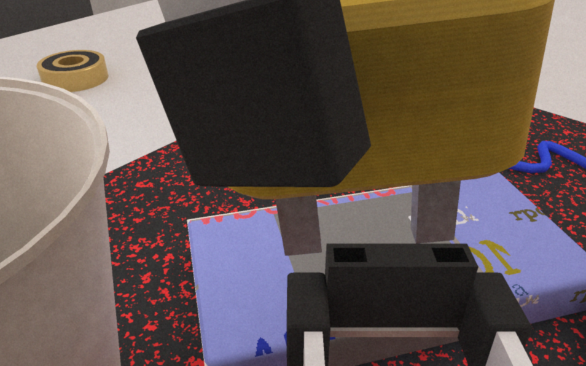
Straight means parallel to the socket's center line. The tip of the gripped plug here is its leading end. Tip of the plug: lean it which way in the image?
Left
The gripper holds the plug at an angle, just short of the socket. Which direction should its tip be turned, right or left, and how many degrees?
Left, 6 degrees
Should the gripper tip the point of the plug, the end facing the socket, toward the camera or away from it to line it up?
Toward the camera
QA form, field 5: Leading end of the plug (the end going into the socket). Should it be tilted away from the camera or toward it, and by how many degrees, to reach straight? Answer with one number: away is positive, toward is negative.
-3°
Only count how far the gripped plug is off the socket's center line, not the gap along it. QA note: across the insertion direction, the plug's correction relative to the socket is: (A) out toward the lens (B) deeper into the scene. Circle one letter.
B
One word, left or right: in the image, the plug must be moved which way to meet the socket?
right
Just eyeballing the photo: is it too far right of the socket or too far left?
It's too far left.
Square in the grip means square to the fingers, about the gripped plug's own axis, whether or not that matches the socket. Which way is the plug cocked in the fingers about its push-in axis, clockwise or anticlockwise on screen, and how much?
anticlockwise, 29°
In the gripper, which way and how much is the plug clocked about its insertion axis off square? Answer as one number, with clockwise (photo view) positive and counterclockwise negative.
-29°
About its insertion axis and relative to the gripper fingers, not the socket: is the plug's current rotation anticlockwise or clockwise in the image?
anticlockwise
